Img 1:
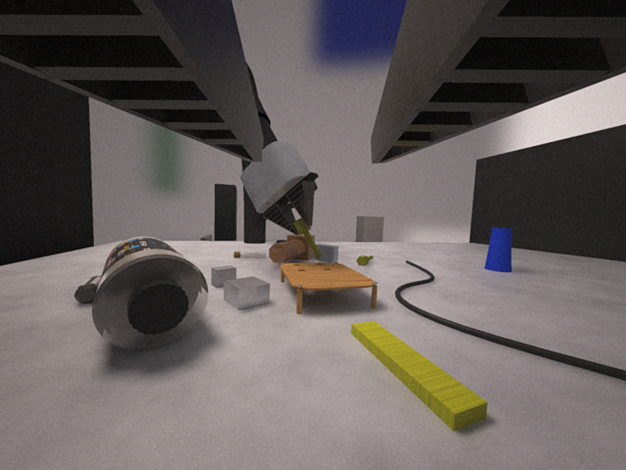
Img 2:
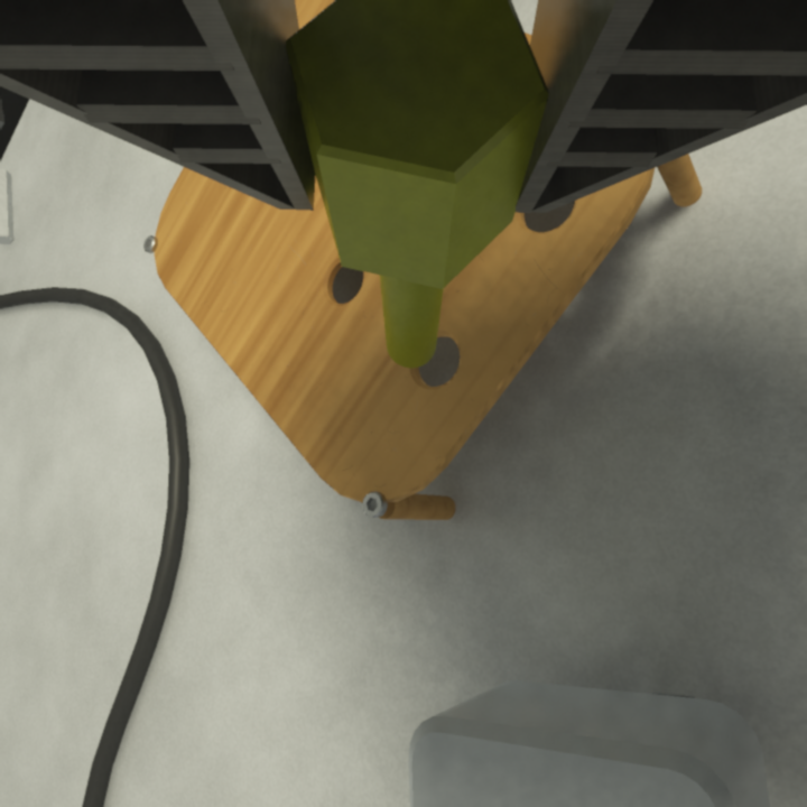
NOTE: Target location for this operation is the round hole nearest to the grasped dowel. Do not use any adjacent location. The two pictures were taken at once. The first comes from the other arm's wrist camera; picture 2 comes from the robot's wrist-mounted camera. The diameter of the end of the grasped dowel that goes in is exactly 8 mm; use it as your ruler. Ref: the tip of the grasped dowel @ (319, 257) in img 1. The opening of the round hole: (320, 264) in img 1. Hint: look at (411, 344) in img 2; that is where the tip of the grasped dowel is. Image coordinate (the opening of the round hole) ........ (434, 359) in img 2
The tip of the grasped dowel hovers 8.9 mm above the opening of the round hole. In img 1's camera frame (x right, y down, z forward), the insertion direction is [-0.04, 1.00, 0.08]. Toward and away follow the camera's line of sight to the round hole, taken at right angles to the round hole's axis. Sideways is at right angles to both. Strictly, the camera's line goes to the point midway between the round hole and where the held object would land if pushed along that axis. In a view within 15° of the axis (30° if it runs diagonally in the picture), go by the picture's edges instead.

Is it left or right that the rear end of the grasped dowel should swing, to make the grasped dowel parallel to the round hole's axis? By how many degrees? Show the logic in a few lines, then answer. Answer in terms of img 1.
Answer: Tip at (319, 257)
50 mm back along its center line: (302, 225)
If it were straight, that would be at (321, 220)
The difference has a component of 19.0 px left
At about 0.74 px/mm, that's 19.0 / 0.74 = 25.7 mm
Its rear end leans asin(25.7 / 50) = 31° that way, so its tip points right
=> 31 degrees right
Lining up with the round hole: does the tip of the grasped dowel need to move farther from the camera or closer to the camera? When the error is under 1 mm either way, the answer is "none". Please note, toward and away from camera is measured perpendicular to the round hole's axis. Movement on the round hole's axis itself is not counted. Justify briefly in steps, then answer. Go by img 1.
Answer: Img 1: tip at (319, 257), round hole at (320, 264)
Img 2: tip at (411, 344), round hole at (434, 359)
Let g be the gap along the axis, d the offset away from img 1's camera, and s the offset to the right in img 1
s ≈ -1.1 mm
In img 1 it looks 8.8 mm out along the axis: 0.98 g + 0.2 d = 8.8
In img 2 it looks 4.4 mm out along the axis: 0.57 g - 0.69 d + 0.45 s = 4.4
Solving: g = 8.9 mm, d = 0.3 mm
=> none
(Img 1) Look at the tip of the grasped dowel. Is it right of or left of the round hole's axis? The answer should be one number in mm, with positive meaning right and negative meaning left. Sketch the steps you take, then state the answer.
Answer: Tip at (319, 257), round hole at (320, 264)
Gap along the axis ≈ 8.9 mm
Pushed straight in, it lands at (319, 264)
Its miss has a component of 0.8 px left
Scale that way ≈ 0.75 px/mm
Offset = 0.8 / 0.75 = 1.1 mm
=> -1.1
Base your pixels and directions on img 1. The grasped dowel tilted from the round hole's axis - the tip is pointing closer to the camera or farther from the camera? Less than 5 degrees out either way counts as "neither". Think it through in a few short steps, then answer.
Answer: If it were straight, the grasped dowel would be seen about 80° from end-on
It's seen about 94° from end-on
Its rear end leans 94 - 80 = 14° farther from the camera, so its tip points closer to the camera
=> Closer
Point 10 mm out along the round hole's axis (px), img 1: (320, 257)
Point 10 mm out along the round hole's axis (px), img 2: (402, 346)
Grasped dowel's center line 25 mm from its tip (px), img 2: (412, 274)
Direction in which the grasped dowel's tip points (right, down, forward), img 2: [0.01, 0.25, 0.97]
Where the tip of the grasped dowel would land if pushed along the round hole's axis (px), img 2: (439, 356)
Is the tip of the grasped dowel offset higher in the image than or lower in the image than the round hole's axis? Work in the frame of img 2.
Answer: Higher
